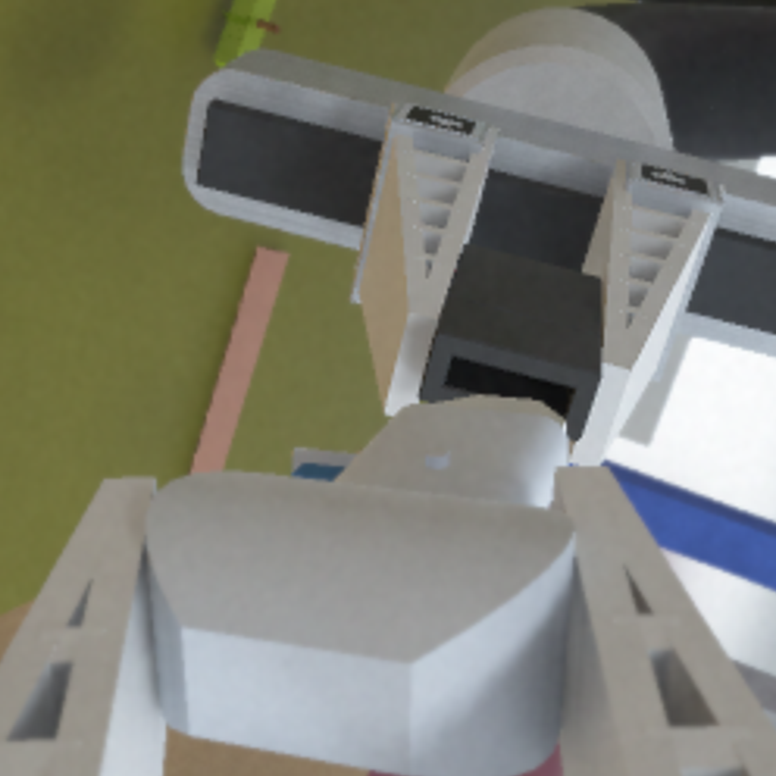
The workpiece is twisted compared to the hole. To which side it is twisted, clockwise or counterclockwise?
Counterclockwise
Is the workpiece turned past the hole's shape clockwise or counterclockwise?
counterclockwise
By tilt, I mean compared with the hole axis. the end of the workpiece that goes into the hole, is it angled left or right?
right
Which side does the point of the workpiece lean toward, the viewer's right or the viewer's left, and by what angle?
The viewer's right, 10°
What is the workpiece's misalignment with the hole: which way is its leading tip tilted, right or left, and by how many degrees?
Right, 10 degrees
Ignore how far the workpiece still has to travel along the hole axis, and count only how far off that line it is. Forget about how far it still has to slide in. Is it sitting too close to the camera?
Yes
